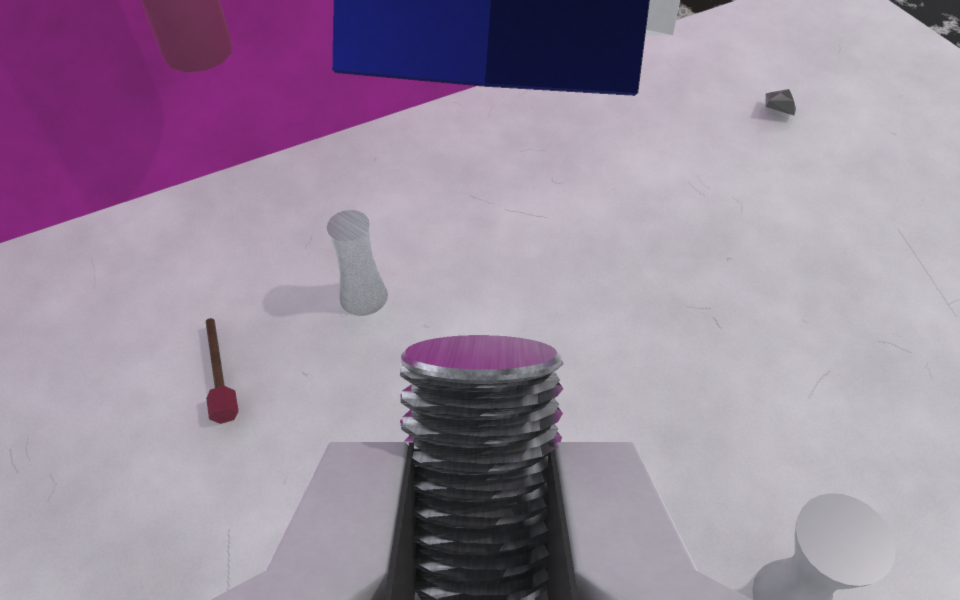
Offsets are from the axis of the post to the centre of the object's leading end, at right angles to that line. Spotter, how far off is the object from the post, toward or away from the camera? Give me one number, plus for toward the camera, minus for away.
-1.9 mm
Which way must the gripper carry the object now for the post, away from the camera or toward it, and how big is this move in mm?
Toward the camera, 1.9 mm.
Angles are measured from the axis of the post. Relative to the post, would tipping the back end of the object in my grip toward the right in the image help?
No
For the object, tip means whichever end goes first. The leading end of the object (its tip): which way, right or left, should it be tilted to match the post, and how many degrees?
Right, 4°
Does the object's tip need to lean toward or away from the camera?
It needs to lean toward the camera.
